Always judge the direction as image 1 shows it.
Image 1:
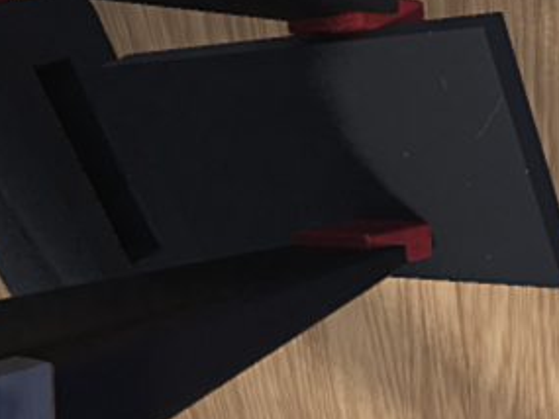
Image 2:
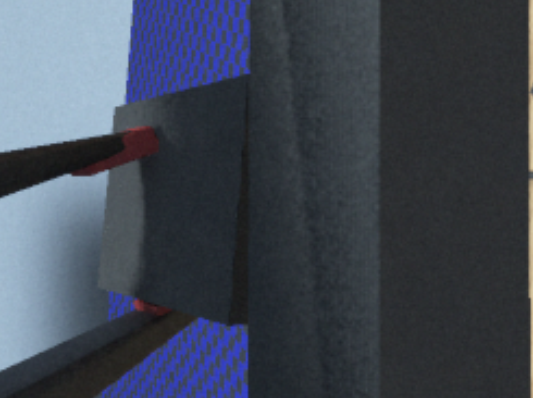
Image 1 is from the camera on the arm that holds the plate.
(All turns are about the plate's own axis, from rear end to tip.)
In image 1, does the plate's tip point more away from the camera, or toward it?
away

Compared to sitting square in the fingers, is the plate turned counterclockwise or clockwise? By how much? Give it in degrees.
counterclockwise, 27 deg
